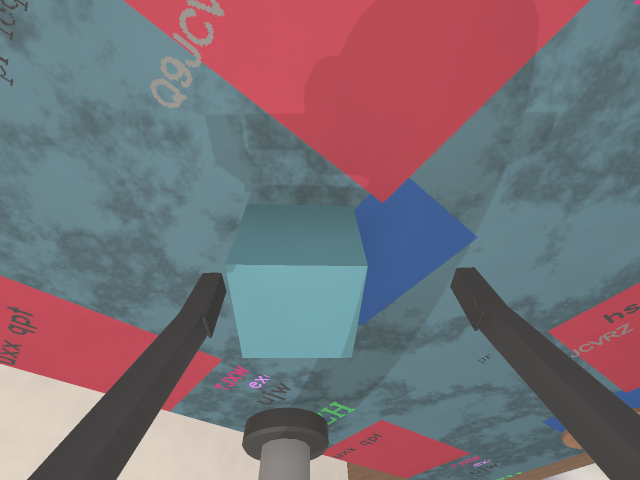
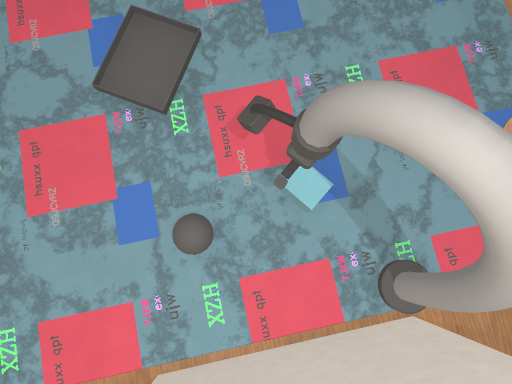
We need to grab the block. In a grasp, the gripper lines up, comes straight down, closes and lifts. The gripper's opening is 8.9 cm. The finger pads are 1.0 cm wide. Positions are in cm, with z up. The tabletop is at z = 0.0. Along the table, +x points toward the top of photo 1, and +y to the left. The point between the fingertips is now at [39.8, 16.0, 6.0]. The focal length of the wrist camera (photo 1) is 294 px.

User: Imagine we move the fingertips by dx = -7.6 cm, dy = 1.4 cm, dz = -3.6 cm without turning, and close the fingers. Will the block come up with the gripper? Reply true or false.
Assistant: false

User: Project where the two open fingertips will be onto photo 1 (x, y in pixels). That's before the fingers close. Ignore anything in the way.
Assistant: [238, 331] and [378, 327]

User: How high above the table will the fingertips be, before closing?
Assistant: 2.4 cm

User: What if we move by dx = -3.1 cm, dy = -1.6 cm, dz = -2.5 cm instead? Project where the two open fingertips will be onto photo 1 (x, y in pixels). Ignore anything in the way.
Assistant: [279, 292] and [449, 288]

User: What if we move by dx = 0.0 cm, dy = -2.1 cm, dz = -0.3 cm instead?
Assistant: [279, 276] and [502, 271]

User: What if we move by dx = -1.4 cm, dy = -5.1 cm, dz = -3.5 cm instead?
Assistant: [345, 252] and [515, 249]

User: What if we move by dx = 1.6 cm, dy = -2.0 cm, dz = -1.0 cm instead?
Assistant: [275, 231] and [504, 227]

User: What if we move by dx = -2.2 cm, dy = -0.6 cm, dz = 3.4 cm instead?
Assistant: [231, 400] and [493, 392]
